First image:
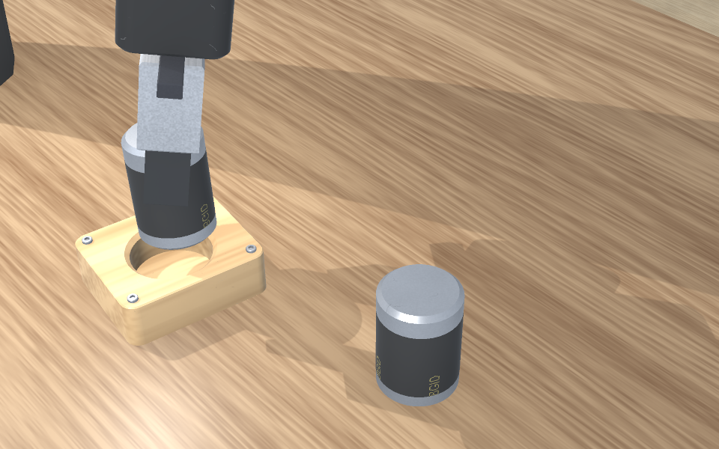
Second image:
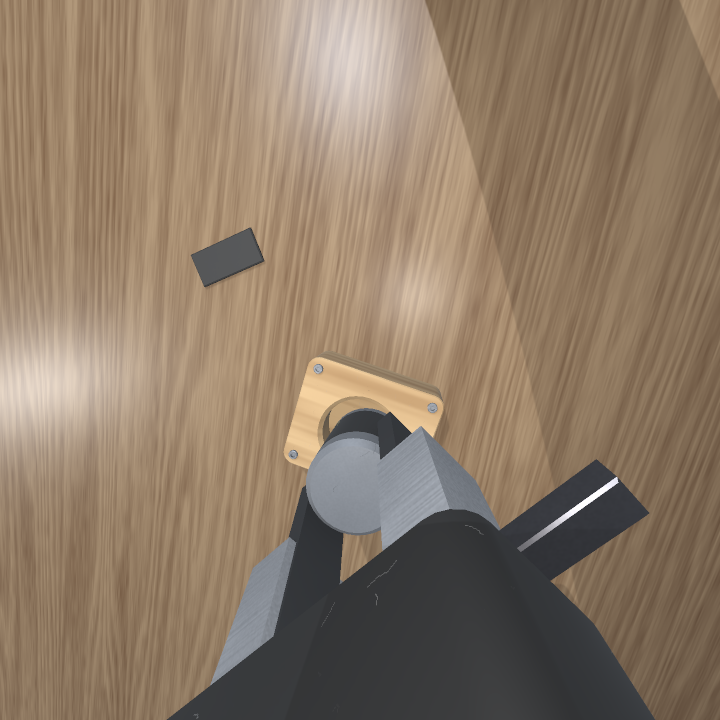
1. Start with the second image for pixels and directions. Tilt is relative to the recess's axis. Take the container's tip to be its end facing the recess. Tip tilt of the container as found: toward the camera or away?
As found, the tip is tilted 5.1° away from the camera.
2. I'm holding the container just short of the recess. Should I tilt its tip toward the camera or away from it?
Toward the camera.
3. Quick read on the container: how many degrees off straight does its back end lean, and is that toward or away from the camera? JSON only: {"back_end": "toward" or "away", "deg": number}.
{"back_end": "toward", "deg": 5.1}
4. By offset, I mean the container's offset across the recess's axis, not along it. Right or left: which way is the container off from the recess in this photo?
It's off to the right.
